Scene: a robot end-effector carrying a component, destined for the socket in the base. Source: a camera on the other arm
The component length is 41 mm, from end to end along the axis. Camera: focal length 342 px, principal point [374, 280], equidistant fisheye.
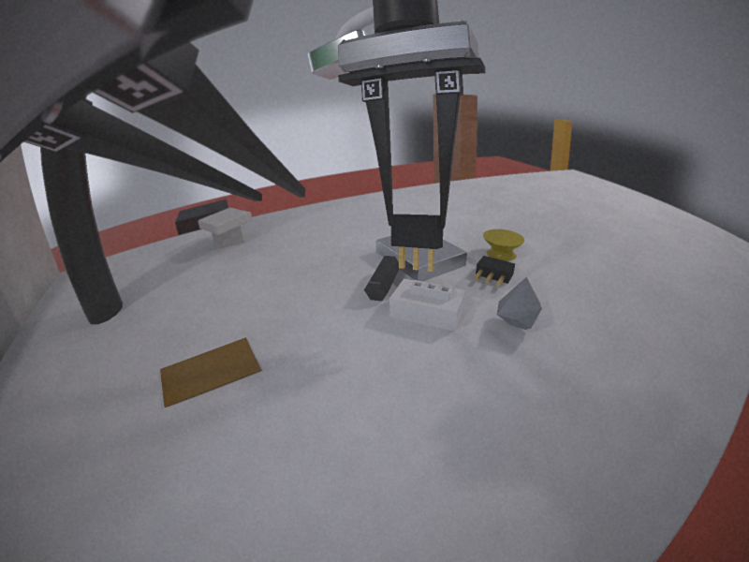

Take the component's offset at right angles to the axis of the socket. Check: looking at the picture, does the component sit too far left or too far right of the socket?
Too far left
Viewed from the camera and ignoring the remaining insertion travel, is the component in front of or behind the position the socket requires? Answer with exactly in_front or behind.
in_front
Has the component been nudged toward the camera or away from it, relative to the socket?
Toward it
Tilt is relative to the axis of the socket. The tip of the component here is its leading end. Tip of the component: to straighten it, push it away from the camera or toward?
Away
